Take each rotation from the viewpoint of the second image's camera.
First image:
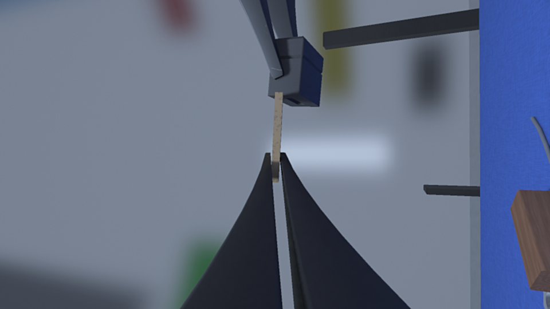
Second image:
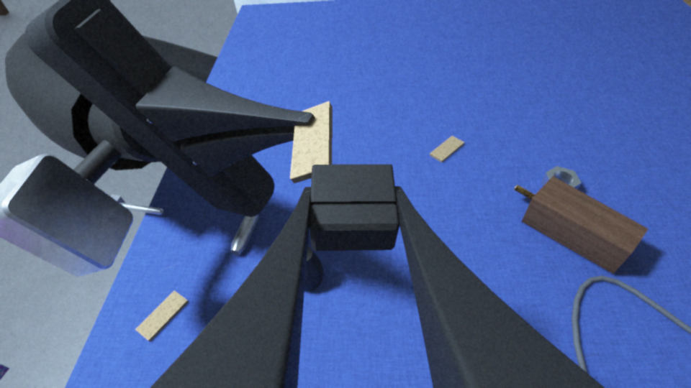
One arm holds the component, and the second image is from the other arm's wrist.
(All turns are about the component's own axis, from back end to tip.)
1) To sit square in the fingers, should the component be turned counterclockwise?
Yes
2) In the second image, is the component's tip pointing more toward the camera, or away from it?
Toward
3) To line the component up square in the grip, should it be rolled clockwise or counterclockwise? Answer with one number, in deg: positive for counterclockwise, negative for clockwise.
3.9
